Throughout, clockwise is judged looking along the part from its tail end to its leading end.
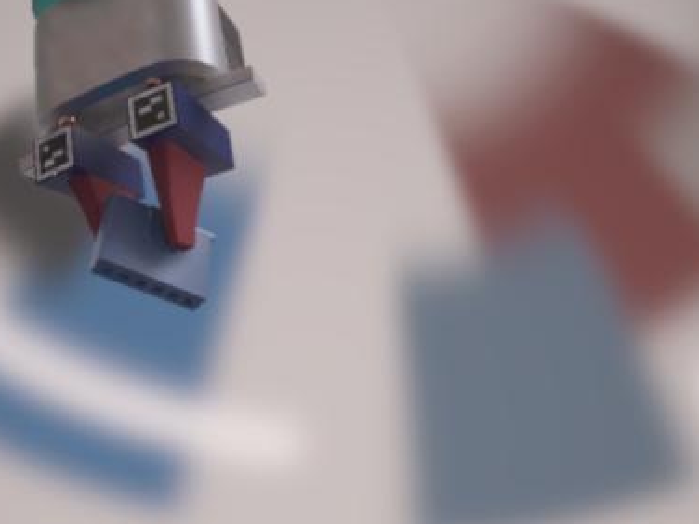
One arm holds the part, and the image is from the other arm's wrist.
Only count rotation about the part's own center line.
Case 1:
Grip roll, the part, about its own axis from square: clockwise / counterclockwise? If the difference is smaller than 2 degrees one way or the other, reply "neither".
Clockwise
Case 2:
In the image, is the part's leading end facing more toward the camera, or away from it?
Toward
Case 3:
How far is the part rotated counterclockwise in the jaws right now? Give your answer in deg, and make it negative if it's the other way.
-32
